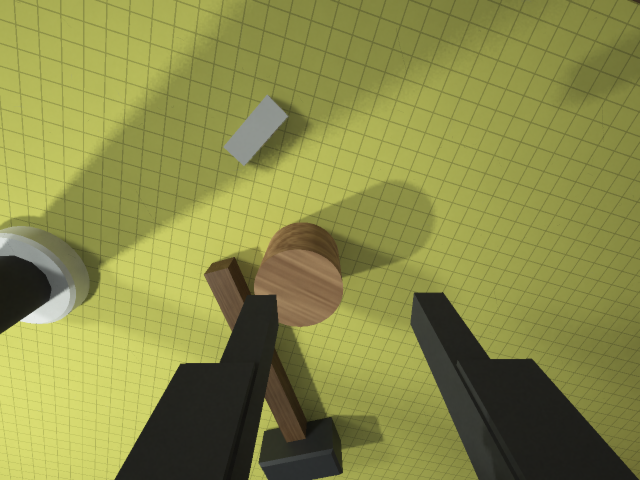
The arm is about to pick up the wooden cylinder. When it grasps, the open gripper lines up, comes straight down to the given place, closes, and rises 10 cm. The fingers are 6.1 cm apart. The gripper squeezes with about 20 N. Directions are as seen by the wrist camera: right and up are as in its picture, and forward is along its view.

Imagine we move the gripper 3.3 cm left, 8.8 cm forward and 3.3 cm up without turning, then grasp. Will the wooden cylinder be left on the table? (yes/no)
yes

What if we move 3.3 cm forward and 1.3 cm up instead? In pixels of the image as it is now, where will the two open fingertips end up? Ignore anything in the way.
[285, 272] and [393, 271]

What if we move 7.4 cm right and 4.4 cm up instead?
[439, 213] and [572, 211]

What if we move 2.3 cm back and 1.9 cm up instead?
[269, 272] and [429, 269]

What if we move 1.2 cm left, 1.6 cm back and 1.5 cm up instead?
[243, 279] and [393, 277]

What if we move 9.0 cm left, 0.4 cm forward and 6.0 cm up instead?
[89, 180] and [218, 178]

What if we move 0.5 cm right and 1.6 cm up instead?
[289, 274] and [422, 272]

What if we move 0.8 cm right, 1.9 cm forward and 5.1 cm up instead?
[299, 202] and [416, 200]
